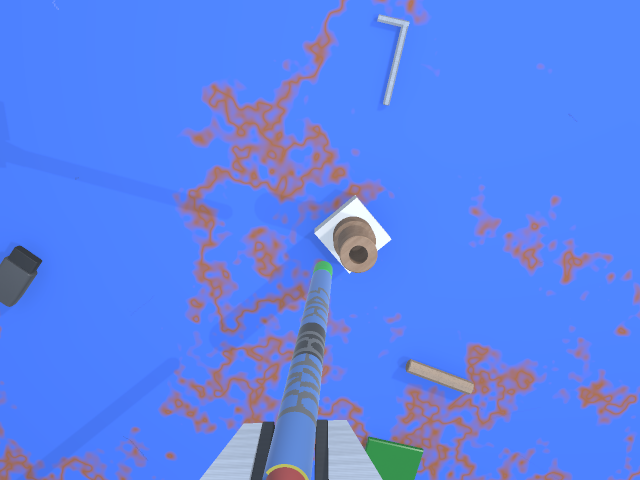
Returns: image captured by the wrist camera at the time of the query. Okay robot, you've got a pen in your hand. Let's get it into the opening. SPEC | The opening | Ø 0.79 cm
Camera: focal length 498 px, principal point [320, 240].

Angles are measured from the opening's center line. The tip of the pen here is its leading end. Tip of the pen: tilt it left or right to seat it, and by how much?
Left by 3°
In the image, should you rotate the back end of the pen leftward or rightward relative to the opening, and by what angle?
Rightward, 3°
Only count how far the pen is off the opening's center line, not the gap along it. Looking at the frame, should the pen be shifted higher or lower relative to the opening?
Higher
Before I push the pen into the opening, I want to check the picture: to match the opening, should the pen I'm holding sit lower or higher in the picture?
higher
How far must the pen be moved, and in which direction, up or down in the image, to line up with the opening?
4.1 mm up
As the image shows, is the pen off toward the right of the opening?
No
